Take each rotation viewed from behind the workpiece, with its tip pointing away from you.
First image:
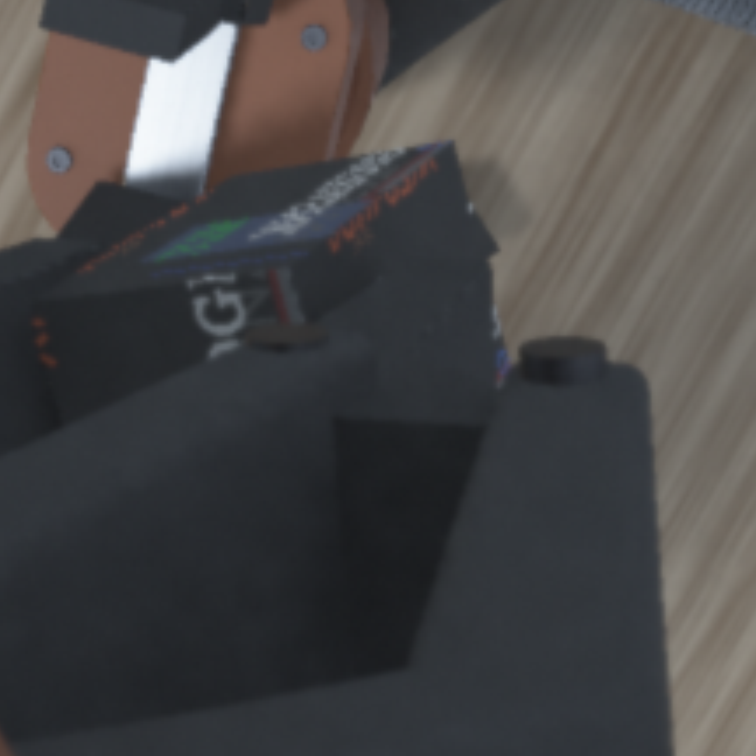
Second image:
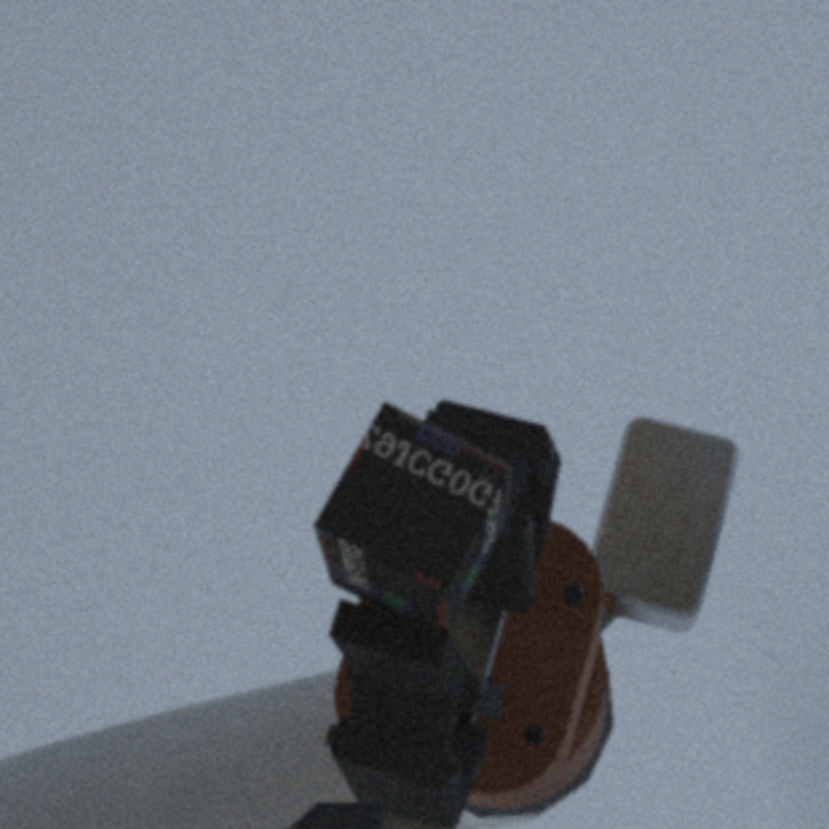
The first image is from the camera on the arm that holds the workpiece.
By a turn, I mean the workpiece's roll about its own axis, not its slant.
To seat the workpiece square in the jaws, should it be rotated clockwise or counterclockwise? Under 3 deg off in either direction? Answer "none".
Clockwise
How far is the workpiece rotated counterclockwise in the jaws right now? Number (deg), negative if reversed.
11
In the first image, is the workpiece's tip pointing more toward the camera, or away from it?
Away
